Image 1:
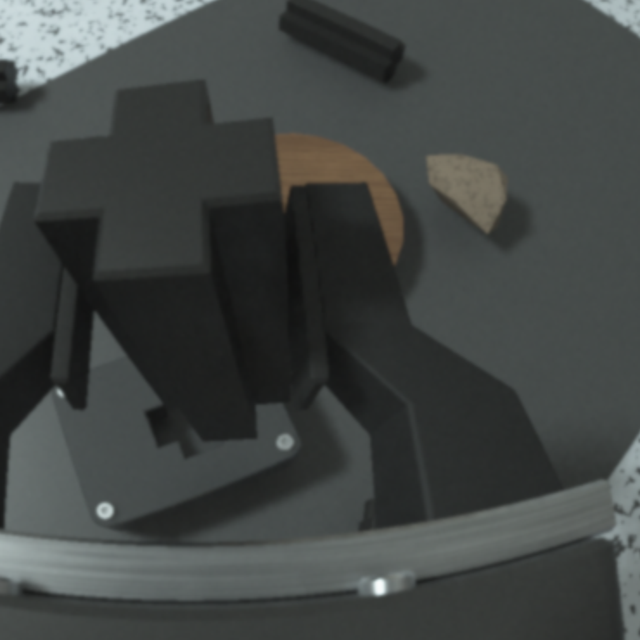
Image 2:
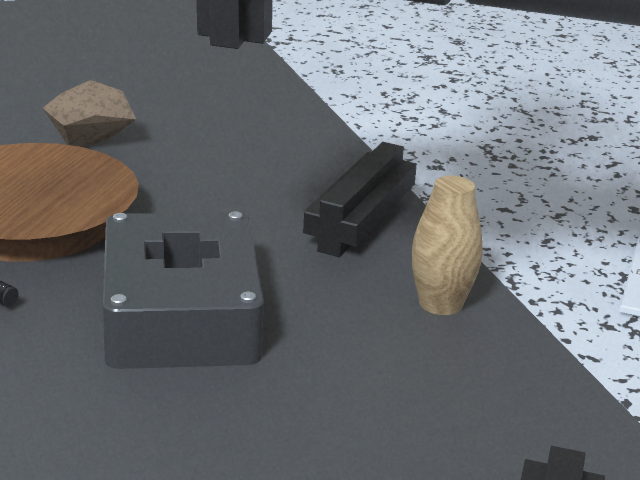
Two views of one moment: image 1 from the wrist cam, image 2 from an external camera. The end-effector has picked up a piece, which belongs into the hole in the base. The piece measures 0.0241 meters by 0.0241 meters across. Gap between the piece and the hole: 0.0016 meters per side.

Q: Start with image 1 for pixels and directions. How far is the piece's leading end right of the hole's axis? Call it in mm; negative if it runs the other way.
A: 13.6
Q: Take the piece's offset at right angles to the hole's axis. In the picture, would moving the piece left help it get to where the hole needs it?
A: Yes
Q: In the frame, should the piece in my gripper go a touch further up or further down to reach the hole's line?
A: up
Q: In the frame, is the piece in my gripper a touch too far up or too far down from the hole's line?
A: down
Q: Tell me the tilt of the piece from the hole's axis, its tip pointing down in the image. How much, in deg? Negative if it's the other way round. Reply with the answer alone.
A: 0
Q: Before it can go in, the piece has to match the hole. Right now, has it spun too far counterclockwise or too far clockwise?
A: clockwise
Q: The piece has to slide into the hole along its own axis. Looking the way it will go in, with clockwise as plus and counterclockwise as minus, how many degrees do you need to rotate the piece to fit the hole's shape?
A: -21°
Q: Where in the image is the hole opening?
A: (190, 414)
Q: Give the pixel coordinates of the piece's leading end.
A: (228, 382)
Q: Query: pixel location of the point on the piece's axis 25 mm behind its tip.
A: (212, 337)
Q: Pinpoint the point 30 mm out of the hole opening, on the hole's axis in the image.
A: (182, 389)
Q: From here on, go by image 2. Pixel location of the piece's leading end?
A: (234, 34)
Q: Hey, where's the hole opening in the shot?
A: (182, 249)
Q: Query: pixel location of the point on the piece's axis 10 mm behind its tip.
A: (234, 7)
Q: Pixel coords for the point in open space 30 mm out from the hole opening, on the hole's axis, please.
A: (182, 176)
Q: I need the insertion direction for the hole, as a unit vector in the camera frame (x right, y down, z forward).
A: [-0.06, 0.88, 0.47]
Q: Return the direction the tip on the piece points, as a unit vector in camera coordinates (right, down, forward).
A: [-0.03, 0.84, 0.55]
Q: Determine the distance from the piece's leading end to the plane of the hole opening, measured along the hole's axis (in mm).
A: 81.5
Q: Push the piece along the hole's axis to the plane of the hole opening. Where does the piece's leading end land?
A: (230, 238)
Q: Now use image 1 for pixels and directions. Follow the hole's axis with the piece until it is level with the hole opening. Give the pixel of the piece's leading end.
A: (232, 454)
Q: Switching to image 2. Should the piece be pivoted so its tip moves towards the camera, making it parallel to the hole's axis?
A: yes
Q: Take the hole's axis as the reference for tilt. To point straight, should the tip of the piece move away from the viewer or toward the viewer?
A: toward
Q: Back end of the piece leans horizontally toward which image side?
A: Left
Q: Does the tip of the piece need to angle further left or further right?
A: Further left
